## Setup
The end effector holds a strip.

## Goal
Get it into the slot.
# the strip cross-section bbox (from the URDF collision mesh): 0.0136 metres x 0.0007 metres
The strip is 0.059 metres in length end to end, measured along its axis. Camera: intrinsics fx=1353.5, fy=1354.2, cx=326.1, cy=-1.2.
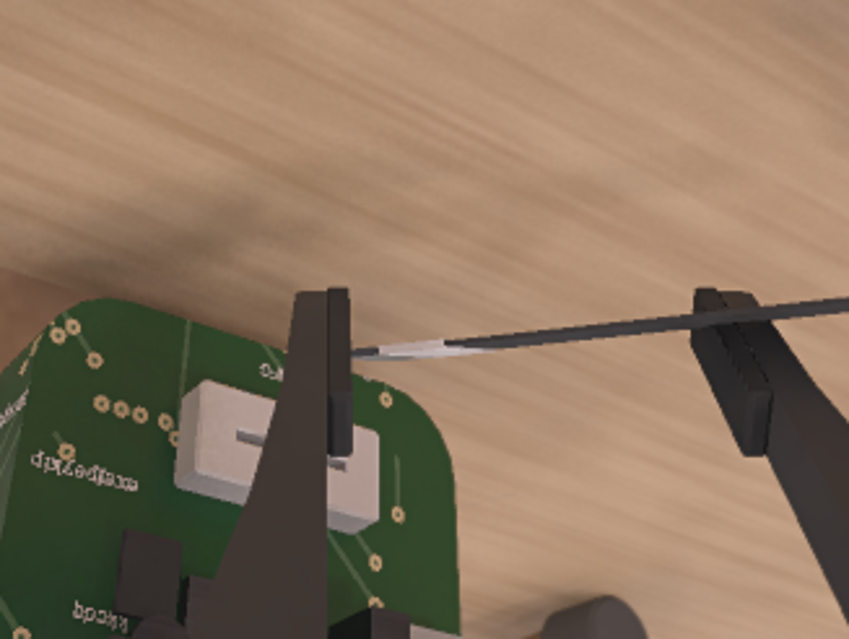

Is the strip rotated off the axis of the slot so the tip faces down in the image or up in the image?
up
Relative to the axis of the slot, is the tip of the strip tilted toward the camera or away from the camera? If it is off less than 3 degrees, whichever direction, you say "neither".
toward
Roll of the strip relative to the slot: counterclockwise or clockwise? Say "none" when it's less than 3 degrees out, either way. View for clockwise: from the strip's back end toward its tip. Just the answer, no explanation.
counterclockwise
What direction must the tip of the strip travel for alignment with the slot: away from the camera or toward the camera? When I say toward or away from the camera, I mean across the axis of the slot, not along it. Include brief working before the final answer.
Tip at (367, 356), slot at (293, 449)
Gap along the axis ≈ 30.8 mm
Pushed straight in, it lands at (206, 470)
Its miss has a component of 84.7 px toward the camera
Scale that way ≈ 7.65 px/mm
Offset = 84.7 / 7.65 = 11.1 mm
Final answer: away
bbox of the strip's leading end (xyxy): [336, 350, 395, 361]
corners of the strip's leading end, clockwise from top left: (336, 350), (395, 354), (395, 361), (336, 359)
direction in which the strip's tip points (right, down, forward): [-0.90, 0.20, 0.38]
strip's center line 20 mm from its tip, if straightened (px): (502, 260)
